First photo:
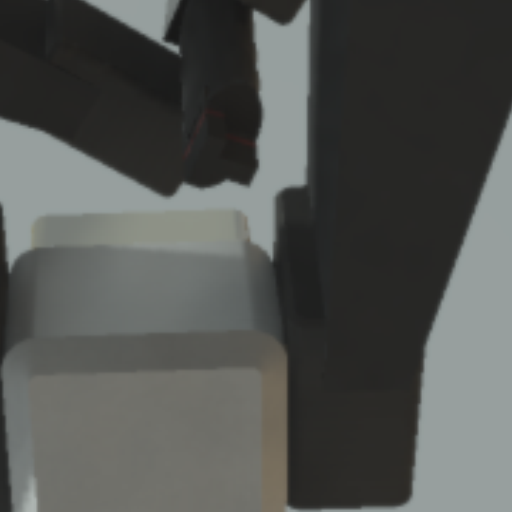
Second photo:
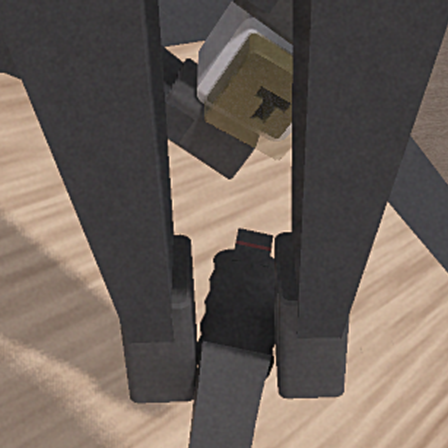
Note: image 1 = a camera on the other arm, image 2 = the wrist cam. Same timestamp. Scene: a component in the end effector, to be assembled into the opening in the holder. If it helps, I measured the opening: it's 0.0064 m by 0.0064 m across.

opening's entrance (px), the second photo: [266, 108]
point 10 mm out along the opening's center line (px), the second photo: [267, 140]
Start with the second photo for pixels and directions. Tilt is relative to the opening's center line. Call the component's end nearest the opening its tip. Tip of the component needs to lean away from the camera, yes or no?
No
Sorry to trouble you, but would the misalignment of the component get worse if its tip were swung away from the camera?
Yes
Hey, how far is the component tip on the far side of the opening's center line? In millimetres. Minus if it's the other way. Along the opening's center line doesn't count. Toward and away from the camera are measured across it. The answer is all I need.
7.7
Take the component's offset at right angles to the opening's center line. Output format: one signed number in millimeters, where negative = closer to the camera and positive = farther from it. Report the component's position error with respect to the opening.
7.7
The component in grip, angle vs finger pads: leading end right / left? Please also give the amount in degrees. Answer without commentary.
7° right
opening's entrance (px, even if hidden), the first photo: [142, 304]
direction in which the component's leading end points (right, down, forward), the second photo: [0.08, -0.69, 0.72]
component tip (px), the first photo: [225, 169]
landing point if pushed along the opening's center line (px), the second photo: [250, 145]
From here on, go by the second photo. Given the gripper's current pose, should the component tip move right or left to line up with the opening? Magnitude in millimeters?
3.1 mm right
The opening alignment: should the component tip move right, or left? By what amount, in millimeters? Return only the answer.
3.1 mm right
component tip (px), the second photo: [252, 244]
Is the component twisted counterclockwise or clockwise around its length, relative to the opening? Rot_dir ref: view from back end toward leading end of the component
counterclockwise
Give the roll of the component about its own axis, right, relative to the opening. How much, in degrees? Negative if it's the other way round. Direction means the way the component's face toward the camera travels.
-23
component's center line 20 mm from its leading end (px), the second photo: [240, 322]
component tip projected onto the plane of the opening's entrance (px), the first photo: [243, 321]
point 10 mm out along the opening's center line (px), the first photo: [140, 247]
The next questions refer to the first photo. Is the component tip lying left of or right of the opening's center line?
right
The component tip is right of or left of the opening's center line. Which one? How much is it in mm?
8.0 mm right
